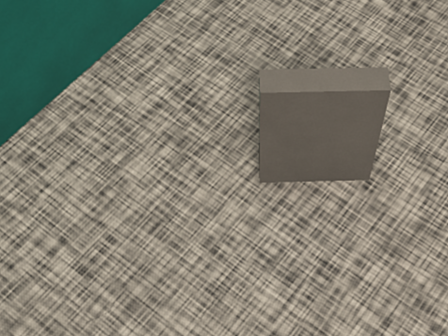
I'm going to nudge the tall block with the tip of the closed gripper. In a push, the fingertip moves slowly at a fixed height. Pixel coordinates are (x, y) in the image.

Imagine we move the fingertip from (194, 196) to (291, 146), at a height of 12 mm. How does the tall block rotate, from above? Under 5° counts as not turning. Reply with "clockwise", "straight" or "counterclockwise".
clockwise
